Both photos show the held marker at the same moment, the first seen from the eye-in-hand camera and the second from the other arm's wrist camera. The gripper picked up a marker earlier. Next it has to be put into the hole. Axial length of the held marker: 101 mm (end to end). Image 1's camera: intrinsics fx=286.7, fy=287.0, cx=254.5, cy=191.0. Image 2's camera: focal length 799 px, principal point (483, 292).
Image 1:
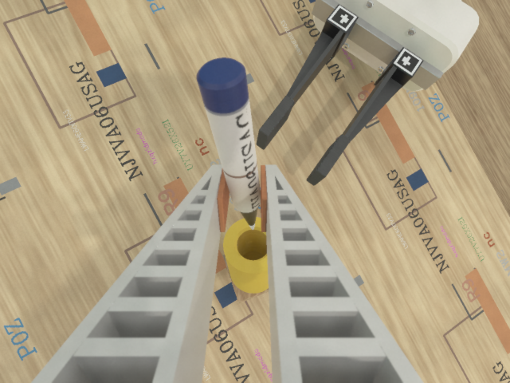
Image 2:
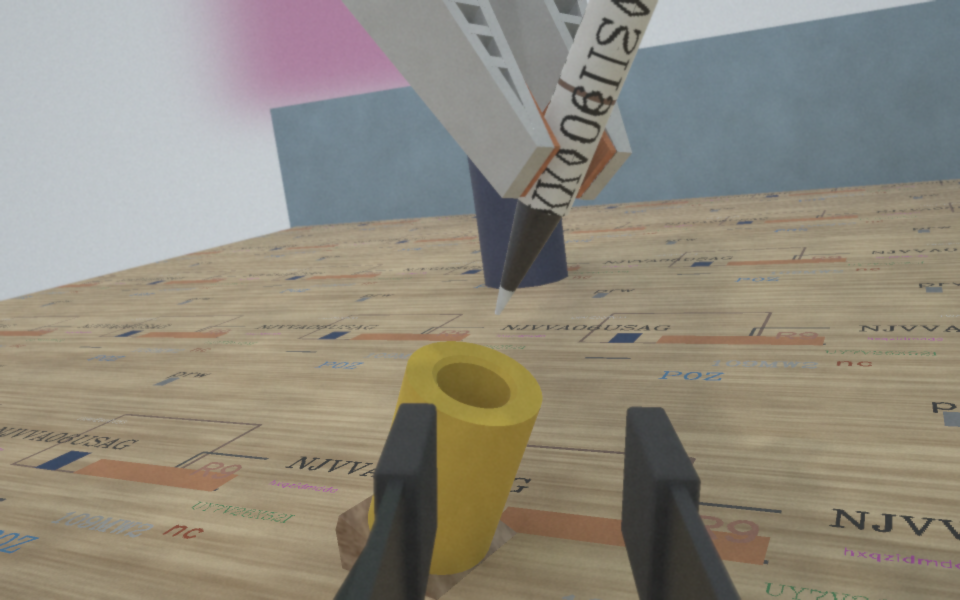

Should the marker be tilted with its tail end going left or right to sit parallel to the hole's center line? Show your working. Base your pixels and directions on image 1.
Leading end at (252, 228)
50 mm back along its center line: (242, 177)
If it were straight, that would be at (252, 179)
The difference has a component of 9.7 px left
At about 2.38 px/mm, that's 9.7 / 2.38 = 4.1 mm
Its tail end leans asin(4.1 / 50) = 5° that way, so its leading end points right
Answer: Right
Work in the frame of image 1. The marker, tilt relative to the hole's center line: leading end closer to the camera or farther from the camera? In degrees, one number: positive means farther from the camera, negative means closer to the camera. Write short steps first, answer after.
If it were straight, the marker would be seen about 24° from end-on
It's seen about 26° from end-on
Its tail end leans 26 - 24 = 2° farther from the camera, so its leading end points closer to the camera
Answer: -2
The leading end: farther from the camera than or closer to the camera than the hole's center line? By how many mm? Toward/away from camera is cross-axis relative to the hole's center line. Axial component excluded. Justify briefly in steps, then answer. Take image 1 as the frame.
Image 1: leading end at (252, 228), hole at (253, 243)
Image 2: leading end at (497, 313), hole at (475, 380)
Let g be the gap along the axis, d the offset away from image 1's camera, and s the offset to the right in image 1
s ≈ 0.0 mm
In image 1 it looks 8.3 mm out along the axis: 0.36 g + 0.93 d = 8.3
In image 2 it looks 17.9 mm out along the axis: 0.84 g - 0.41 d - 0.36 s = 17.9
Solving: g = 21.6 mm, d = 0.6 mm
Answer: 0.6 mm farther
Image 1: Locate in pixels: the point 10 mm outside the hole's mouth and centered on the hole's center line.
(252, 237)
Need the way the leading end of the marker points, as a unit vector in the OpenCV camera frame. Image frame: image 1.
[0.08, 0.54, 0.84]
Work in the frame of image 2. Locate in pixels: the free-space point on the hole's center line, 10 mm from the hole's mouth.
(484, 350)
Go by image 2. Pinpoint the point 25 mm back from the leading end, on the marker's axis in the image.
(532, 227)
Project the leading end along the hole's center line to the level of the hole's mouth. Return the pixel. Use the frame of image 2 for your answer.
(476, 381)
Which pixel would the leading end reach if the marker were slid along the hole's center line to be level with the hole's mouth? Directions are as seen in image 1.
(253, 242)
